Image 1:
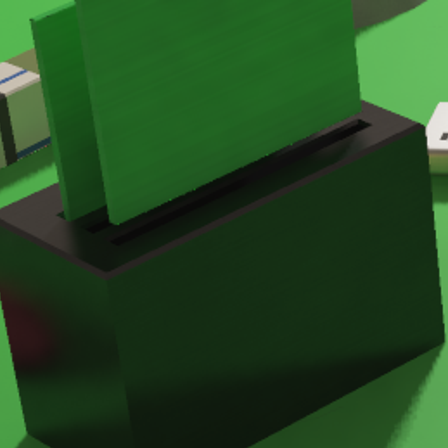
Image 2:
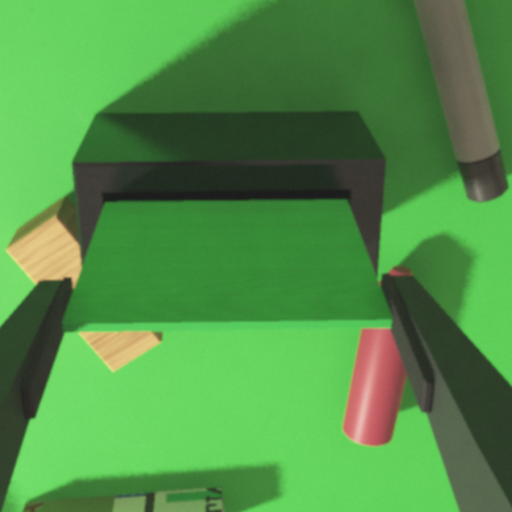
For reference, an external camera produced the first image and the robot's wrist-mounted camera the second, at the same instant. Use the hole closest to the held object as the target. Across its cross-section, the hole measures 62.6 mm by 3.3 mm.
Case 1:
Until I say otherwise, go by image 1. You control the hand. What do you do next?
It's lined up and straight, so slide it straight in.
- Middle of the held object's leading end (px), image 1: (239, 165)
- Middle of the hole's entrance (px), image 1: (241, 180)
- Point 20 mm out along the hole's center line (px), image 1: (228, 84)
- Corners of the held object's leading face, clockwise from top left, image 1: (112, 221), (353, 110), (359, 113), (118, 224)
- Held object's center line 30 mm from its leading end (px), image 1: (220, 20)
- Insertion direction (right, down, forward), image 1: [0.10, 0.80, 0.59]
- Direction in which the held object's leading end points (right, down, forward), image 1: [0.09, 0.80, 0.59]
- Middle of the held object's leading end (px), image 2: (226, 204)
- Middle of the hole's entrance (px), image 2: (227, 198)
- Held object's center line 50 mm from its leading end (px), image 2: (227, 287)
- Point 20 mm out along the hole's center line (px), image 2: (228, 227)
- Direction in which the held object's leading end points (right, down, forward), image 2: [-0.03, -0.44, 0.90]
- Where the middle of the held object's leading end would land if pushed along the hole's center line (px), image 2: (226, 200)
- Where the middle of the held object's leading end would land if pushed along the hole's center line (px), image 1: (241, 179)

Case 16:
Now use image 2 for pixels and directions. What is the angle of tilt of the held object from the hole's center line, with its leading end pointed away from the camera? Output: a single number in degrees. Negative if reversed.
0
